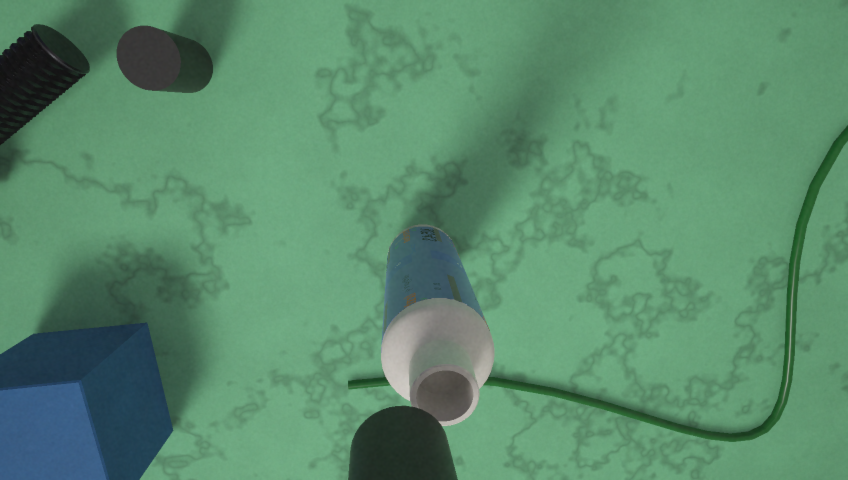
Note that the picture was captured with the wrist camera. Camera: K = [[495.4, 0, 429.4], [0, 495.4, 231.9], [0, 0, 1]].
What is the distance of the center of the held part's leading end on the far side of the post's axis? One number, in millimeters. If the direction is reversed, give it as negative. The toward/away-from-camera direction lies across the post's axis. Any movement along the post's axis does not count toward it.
4
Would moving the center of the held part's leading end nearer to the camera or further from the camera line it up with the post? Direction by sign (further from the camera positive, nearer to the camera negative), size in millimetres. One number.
-4
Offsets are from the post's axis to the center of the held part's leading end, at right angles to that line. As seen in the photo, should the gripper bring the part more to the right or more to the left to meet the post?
It should bring it more to the right.
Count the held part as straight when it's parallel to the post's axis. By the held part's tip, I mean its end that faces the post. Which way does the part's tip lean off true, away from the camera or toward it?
Away
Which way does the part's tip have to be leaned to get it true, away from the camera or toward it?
Toward
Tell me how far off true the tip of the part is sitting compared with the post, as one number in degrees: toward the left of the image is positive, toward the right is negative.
3°
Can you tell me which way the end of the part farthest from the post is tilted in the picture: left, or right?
Right
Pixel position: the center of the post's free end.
(444, 396)
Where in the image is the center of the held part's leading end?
(399, 450)
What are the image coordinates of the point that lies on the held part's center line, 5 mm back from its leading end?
(401, 465)
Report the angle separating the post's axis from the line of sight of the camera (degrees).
33
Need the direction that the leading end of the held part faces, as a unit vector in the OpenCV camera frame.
[-0.11, -0.17, 0.98]
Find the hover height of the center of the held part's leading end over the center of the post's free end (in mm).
11
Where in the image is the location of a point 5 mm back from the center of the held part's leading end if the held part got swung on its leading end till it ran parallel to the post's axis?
(399, 467)
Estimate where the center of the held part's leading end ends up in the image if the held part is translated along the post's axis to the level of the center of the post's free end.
(399, 417)
